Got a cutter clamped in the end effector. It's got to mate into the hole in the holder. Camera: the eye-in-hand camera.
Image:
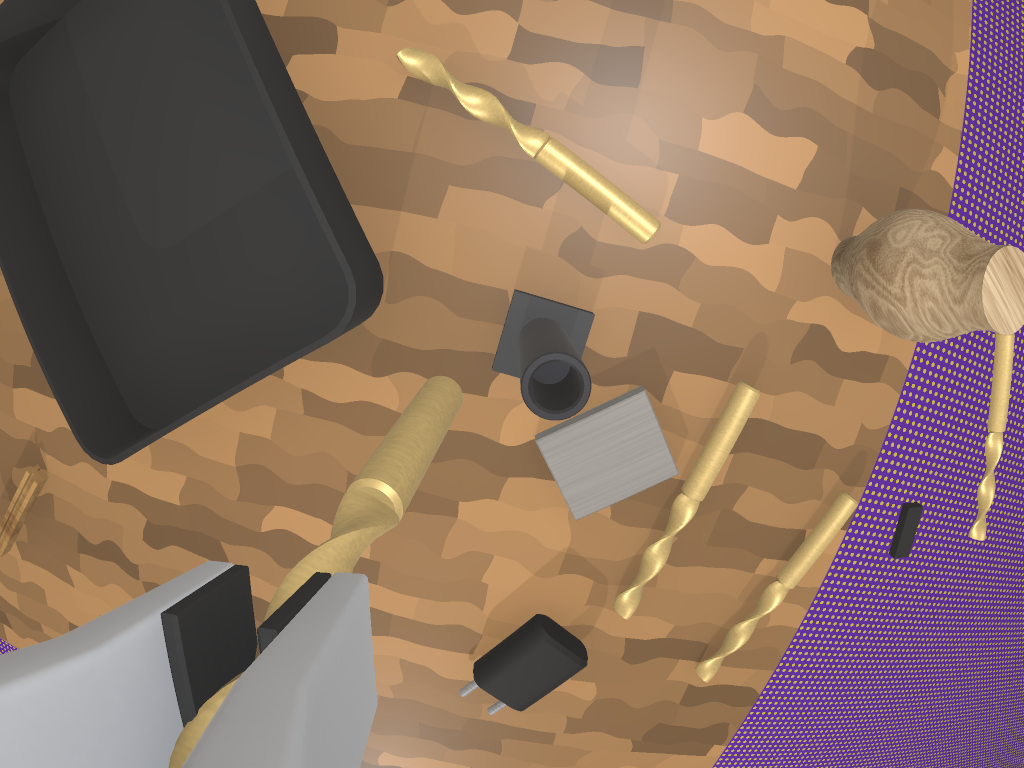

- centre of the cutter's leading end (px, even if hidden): (443, 394)
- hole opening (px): (556, 387)
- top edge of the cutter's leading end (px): (442, 378)
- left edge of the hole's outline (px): (530, 387)
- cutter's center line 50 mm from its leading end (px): (377, 499)
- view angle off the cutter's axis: 26°
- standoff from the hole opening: 6 mm
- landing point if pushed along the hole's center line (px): (445, 388)
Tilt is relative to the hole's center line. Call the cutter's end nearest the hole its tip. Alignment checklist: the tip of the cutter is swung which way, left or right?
right
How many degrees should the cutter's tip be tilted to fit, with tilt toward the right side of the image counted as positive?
-7°
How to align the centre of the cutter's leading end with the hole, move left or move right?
right
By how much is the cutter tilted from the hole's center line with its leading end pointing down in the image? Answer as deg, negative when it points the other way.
-7
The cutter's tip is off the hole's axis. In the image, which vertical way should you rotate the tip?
Down
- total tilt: 10°
